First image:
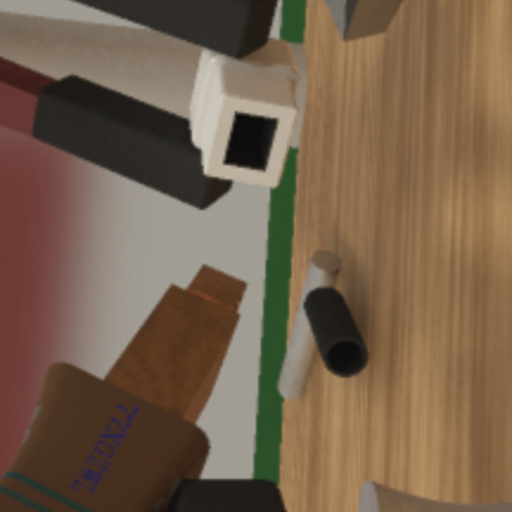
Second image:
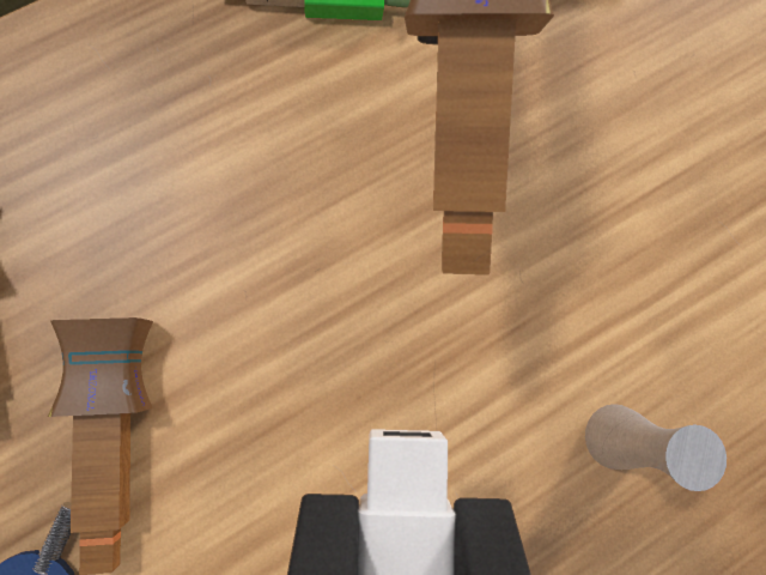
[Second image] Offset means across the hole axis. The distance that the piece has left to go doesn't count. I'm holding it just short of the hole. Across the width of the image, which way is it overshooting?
To the right.
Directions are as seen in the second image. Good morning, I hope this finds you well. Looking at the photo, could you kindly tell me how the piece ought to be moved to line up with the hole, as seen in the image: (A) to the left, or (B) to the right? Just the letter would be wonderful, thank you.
A
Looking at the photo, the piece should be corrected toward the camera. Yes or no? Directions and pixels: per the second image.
No
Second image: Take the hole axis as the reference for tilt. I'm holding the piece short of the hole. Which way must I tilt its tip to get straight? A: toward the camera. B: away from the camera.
A
